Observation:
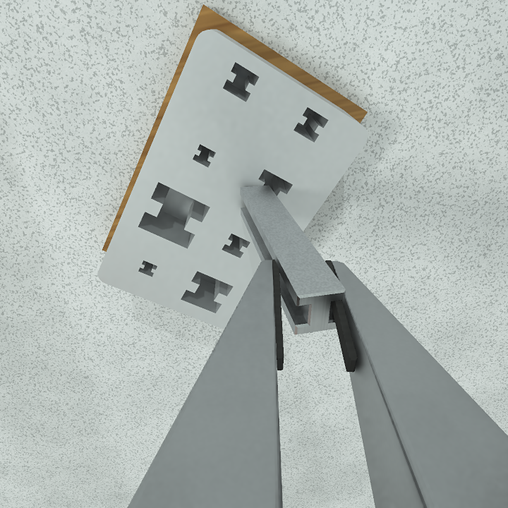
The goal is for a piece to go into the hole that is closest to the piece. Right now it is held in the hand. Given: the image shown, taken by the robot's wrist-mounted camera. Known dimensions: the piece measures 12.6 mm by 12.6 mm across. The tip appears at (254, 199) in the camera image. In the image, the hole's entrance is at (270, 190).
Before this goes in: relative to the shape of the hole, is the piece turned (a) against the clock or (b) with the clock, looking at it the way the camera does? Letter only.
a
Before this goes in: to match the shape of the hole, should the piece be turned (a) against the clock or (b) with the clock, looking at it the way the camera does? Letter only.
b
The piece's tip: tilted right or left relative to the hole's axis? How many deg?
Left, 10 degrees
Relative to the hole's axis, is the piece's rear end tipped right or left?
Right
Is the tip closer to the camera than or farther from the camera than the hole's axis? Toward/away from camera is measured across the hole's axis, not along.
Farther
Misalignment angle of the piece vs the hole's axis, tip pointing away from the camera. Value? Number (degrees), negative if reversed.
1
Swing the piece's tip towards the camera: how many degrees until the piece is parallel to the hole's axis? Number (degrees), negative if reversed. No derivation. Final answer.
1
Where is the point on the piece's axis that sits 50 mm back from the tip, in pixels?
(286, 255)
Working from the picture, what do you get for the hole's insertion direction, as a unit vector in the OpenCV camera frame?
[-0.03, -0.52, 0.85]
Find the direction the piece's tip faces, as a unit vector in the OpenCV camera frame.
[-0.21, -0.49, 0.85]
